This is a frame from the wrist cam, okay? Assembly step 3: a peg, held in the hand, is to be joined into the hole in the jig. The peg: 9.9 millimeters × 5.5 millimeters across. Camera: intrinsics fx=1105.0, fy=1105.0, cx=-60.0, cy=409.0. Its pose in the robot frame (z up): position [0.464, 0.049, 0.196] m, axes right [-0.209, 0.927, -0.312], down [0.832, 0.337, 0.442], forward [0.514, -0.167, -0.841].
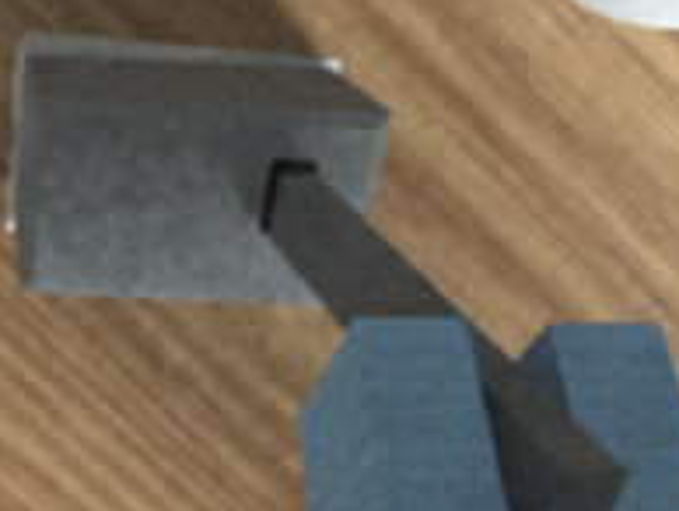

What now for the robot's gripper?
Tilt the peg's back end 7° left and 4° toward the top of the picture, pivoting on its leading end. Shift the peg 0.5 mm left and 1.0 mm toward the top of the picture. Then push it straight in.
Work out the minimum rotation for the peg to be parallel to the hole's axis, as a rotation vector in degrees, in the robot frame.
[7, -2, 1]
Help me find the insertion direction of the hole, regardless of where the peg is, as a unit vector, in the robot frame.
[0.05, -0.27, -0.96]
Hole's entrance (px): (288, 197)
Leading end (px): (293, 208)
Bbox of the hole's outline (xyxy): [257, 157, 320, 236]
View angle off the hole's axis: 23°
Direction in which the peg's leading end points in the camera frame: [-0.08, -0.53, 0.84]
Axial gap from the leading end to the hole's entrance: 1.8 mm
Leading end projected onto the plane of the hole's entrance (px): (290, 204)
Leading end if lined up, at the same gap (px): (291, 201)
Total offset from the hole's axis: 1.1 mm
